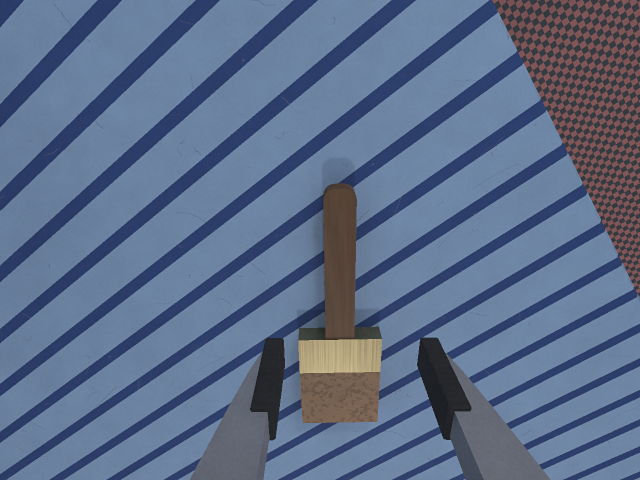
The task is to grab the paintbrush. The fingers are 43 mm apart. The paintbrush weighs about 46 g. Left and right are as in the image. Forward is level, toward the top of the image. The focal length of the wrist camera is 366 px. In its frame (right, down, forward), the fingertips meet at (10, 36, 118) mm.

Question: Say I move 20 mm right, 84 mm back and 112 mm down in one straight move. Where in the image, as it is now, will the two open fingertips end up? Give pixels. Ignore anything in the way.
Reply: (332, 344) and (394, 344)

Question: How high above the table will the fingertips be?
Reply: -6 mm

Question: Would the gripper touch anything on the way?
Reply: Yes

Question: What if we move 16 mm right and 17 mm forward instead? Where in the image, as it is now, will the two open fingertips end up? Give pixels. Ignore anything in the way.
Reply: (333, 306) and (474, 306)

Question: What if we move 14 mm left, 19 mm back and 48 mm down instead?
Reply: (264, 317) and (357, 317)
